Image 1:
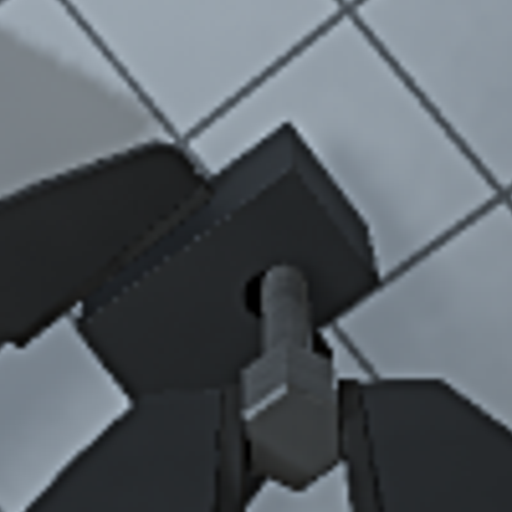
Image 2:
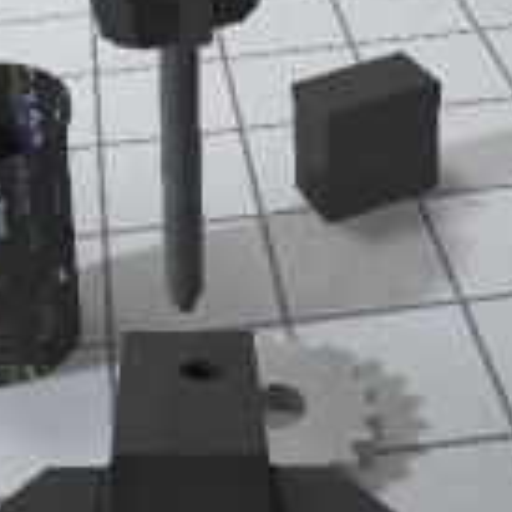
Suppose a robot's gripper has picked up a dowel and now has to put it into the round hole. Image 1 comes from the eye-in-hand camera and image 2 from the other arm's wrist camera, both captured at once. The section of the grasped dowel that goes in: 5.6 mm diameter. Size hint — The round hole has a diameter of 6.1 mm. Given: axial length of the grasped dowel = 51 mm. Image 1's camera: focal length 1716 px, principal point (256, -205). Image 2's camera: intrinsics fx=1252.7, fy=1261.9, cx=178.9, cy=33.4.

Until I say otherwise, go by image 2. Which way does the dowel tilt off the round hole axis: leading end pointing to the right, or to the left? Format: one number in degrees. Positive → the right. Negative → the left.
1
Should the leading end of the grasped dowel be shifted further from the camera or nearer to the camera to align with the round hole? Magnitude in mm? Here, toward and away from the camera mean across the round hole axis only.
4.3 mm nearer
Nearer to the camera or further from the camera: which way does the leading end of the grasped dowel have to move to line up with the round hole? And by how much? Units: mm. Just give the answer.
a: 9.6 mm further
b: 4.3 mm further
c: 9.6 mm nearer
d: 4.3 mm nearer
d
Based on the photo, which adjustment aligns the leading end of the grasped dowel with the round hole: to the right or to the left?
Right
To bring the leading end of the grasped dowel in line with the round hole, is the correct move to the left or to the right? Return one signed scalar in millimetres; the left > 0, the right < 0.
-2.5
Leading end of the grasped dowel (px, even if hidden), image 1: (283, 279)
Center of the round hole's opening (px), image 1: (267, 296)
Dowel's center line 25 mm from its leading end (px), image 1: (288, 347)
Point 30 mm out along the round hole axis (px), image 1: (269, 385)
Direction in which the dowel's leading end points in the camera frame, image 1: [0.00, -0.02, 1.00]
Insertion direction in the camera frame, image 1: [0.00, -0.04, 1.00]
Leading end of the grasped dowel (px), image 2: (185, 309)
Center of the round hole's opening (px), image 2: (203, 369)
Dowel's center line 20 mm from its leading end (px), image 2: (181, 171)
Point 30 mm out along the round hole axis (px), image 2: (201, 158)
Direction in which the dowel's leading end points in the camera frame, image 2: [0.03, 0.98, 0.17]
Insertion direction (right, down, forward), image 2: [0.01, 0.98, 0.18]
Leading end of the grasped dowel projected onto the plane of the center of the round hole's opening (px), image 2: (185, 355)
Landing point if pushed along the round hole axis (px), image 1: (283, 262)
